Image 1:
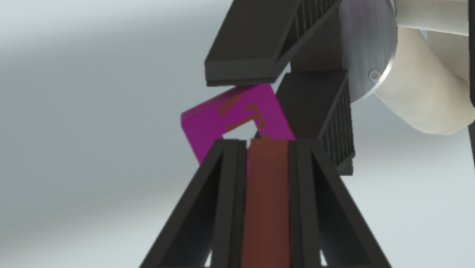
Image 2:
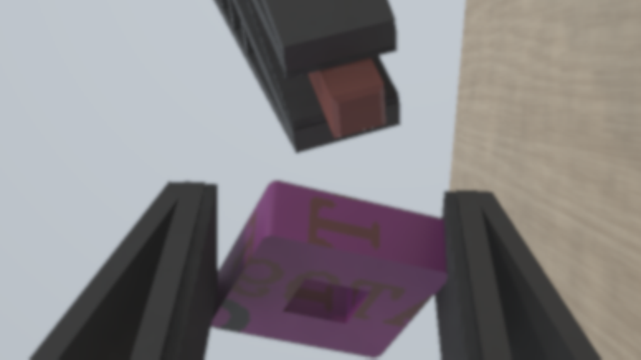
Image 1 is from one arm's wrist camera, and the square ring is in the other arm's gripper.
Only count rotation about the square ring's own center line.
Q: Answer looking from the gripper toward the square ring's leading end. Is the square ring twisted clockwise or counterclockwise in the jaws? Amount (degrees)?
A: clockwise, 19°

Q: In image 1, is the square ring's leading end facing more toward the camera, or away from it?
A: toward

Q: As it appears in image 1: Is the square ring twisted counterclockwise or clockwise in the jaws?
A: counterclockwise

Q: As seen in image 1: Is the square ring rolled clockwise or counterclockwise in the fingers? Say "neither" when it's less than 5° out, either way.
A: counterclockwise

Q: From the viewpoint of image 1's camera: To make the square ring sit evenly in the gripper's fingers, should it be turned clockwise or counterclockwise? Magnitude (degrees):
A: clockwise, 19°
